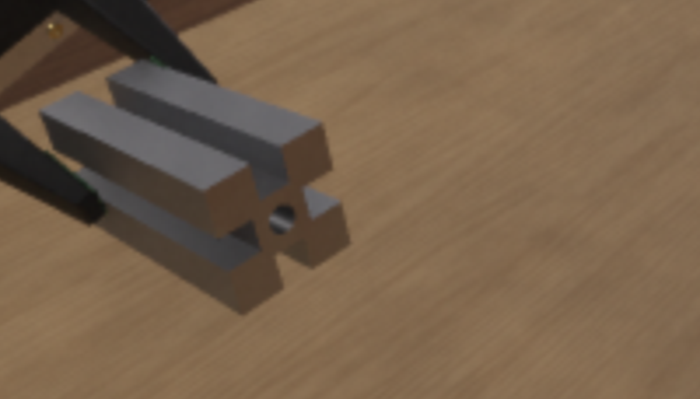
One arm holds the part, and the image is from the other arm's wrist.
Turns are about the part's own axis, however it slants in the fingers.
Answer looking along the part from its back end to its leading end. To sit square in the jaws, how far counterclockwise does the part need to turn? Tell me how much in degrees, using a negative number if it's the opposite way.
-16
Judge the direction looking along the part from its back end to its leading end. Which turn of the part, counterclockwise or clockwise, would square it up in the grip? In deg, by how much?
16° clockwise
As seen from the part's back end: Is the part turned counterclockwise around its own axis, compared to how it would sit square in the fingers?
Yes
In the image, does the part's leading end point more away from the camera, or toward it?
Toward
